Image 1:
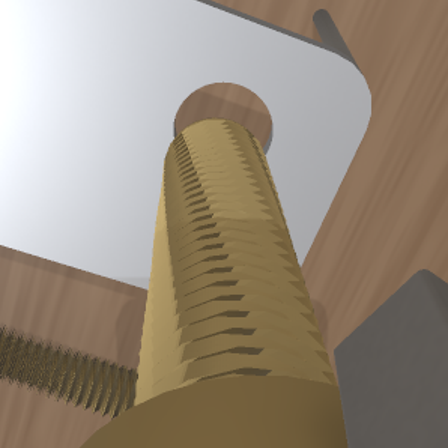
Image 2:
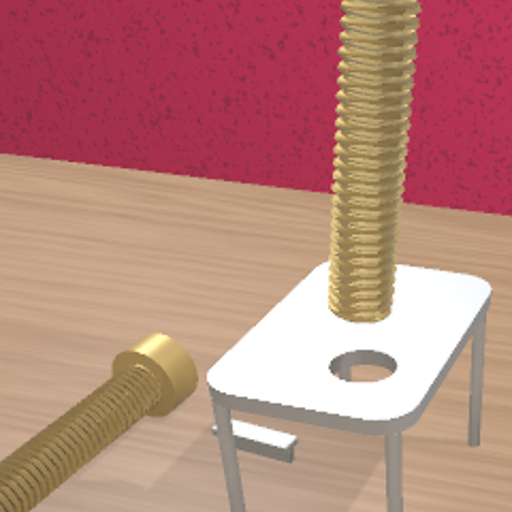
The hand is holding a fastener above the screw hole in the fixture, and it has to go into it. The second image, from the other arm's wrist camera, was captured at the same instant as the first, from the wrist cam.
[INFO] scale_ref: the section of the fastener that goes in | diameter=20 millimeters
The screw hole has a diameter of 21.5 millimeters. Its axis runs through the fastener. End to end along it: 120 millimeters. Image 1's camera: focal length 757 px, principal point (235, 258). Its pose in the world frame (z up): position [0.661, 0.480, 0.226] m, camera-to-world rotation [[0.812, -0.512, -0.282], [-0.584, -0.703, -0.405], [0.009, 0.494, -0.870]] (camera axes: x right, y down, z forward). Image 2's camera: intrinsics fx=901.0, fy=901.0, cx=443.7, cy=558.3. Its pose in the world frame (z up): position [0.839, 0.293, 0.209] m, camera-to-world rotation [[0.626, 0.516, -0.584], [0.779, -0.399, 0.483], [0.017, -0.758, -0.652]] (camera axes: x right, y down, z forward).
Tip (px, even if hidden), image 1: (215, 165)
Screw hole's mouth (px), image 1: (223, 131)
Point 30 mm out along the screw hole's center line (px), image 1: (222, 188)
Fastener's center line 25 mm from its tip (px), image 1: (219, 208)
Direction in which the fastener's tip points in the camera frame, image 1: [-0.05, -0.40, 0.92]
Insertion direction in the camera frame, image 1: [-0.01, -0.49, 0.87]
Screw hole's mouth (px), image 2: (363, 366)
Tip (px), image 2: (359, 308)
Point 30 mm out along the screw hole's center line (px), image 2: (359, 273)
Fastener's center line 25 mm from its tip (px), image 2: (365, 227)
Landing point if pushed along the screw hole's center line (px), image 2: (362, 363)
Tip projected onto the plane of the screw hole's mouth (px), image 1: (216, 132)
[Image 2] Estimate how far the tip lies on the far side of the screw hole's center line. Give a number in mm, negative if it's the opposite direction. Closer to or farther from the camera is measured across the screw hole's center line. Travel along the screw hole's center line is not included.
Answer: 2
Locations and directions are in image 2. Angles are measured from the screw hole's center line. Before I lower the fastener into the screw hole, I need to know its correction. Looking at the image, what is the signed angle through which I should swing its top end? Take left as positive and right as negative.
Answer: 6.1°
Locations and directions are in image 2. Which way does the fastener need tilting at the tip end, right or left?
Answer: Right
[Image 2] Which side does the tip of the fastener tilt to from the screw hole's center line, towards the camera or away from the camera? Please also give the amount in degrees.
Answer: 2.6 deg away
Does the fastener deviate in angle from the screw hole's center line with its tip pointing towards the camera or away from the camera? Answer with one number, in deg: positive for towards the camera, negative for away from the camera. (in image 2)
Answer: -2.6
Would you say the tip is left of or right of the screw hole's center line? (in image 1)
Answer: Left
